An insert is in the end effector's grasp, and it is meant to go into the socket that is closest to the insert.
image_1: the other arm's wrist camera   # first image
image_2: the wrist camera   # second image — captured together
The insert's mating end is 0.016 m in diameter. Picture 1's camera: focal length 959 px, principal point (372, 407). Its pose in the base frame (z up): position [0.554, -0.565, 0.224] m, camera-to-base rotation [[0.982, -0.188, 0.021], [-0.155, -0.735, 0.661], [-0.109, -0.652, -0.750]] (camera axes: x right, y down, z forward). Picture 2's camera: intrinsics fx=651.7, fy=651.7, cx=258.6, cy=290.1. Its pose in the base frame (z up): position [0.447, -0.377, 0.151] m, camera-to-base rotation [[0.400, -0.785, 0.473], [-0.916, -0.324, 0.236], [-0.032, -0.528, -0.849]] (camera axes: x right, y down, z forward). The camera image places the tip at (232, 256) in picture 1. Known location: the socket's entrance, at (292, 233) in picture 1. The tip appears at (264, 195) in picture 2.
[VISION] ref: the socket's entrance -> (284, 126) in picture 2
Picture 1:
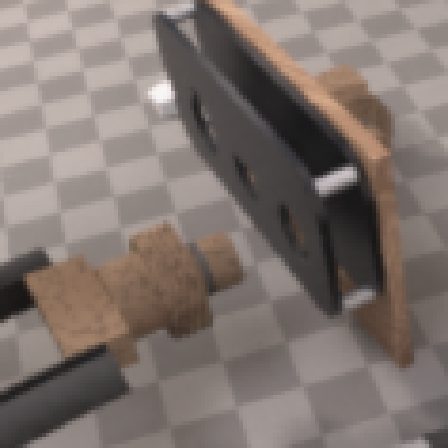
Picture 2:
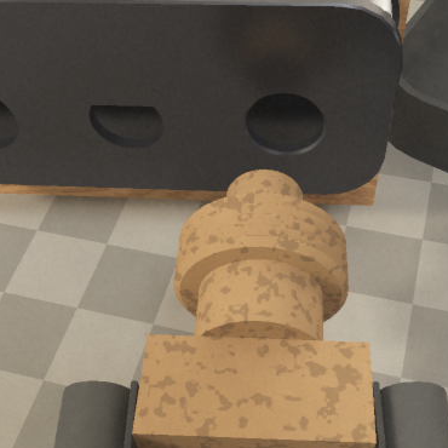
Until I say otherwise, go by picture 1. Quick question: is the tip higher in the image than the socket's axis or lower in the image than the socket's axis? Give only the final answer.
higher
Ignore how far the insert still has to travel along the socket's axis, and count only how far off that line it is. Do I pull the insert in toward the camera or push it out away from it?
Pull it in toward the camera, 3.6 mm.
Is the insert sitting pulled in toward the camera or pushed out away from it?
Pushed out away from the camera, 3.6 mm.
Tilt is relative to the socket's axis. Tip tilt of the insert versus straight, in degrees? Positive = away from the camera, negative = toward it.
+3°
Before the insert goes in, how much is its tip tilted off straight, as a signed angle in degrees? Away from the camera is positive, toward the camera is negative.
+3°
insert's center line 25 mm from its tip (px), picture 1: (153, 288)
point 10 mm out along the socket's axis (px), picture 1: (262, 246)
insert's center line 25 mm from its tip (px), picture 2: (260, 294)
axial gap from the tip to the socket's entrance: 18.7 mm
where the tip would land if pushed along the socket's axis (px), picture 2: (270, 131)
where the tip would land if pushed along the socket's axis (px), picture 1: (289, 232)
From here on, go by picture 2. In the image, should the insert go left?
No
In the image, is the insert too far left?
Yes
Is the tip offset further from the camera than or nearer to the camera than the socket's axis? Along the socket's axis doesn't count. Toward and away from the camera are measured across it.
further
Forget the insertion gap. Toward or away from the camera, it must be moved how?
Toward the camera
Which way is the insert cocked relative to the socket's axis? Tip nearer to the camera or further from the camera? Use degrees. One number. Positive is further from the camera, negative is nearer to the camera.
3
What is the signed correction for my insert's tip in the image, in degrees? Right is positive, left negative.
2°
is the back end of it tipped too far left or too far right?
right
